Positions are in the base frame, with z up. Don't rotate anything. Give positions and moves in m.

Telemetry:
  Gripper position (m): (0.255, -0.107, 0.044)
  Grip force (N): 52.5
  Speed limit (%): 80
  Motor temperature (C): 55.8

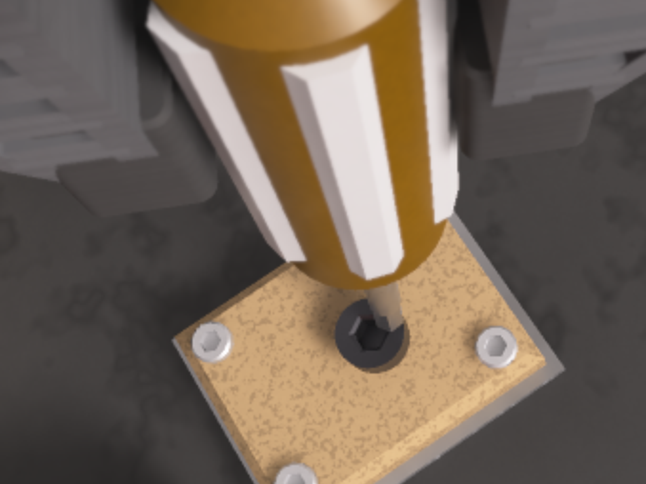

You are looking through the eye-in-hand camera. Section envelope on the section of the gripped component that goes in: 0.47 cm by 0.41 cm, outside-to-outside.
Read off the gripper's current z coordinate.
0.044 m
